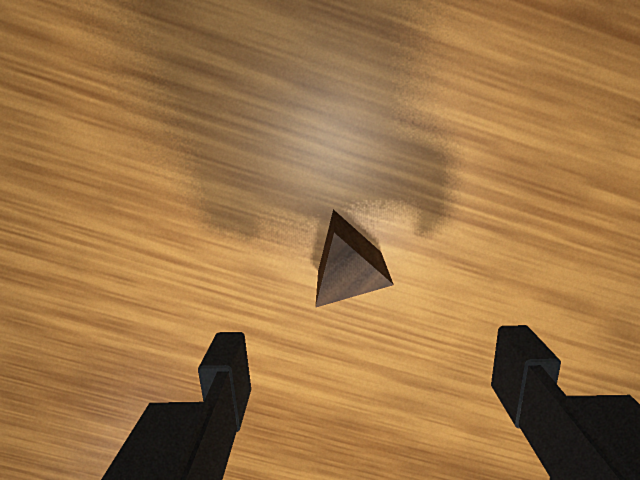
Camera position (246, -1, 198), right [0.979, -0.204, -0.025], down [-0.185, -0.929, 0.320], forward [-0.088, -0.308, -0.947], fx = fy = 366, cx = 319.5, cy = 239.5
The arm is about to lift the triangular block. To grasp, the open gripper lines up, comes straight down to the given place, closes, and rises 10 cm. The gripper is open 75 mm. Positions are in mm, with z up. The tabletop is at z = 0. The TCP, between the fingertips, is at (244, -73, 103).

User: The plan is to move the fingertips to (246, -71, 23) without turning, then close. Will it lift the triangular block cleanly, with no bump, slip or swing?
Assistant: Yes
